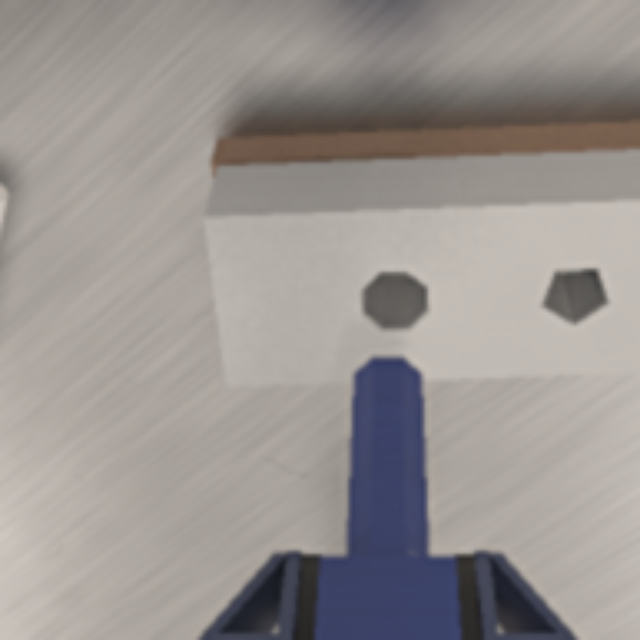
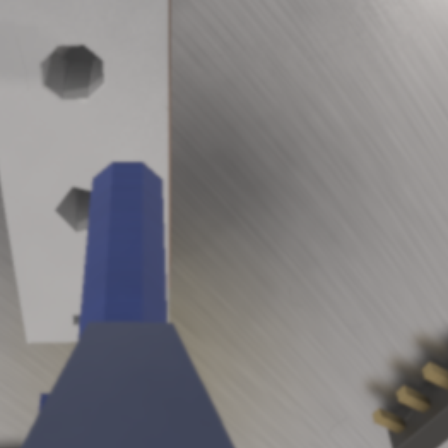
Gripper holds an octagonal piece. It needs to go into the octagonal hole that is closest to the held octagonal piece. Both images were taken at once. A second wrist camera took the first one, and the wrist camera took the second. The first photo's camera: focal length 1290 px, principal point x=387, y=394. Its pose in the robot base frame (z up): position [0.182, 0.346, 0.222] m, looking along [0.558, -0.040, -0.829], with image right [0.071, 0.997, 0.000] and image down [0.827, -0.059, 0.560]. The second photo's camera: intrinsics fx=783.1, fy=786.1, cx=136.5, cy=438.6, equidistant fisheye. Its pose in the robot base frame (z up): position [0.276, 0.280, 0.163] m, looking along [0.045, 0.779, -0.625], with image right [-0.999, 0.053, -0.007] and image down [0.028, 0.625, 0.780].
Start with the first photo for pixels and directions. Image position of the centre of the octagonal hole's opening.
x=395, y=301

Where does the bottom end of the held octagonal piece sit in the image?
x=387, y=383

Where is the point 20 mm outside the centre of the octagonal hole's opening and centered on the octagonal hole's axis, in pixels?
x=395, y=365

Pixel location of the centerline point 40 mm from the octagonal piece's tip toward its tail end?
x=387, y=577

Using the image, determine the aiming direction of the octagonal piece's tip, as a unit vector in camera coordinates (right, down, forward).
[0.00, -0.56, 0.83]

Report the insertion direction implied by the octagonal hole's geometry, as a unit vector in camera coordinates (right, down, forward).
[0.00, -0.56, 0.83]

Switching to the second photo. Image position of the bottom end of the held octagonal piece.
x=127, y=189

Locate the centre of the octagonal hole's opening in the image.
x=73, y=73

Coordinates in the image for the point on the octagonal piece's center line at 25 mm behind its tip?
x=124, y=309

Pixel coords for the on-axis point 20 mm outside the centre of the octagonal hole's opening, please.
x=64, y=124

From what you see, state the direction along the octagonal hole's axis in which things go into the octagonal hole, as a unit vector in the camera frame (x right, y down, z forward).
[0.01, -0.78, 0.63]

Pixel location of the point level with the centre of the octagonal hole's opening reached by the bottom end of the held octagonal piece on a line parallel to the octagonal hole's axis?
x=131, y=67

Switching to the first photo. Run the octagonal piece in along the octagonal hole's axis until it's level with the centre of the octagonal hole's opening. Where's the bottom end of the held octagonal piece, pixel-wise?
x=387, y=246

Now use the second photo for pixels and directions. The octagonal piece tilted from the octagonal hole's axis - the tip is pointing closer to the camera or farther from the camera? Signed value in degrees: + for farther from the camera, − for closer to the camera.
0

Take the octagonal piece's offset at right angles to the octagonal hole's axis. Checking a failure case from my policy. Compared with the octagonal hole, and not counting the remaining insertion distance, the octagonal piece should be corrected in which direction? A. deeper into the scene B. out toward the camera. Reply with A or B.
A

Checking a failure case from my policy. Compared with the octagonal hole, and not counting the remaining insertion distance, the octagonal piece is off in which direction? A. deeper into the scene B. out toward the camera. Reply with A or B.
B

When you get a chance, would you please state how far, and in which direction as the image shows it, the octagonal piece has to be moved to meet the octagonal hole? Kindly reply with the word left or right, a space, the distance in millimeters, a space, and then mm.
left 10.3 mm

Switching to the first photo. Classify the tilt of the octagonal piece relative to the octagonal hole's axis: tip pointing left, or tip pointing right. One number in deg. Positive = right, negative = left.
0

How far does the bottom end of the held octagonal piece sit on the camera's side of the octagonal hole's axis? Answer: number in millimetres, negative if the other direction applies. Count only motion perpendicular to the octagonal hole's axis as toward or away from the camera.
10.5

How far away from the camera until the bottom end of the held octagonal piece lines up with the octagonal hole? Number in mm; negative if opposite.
10.5
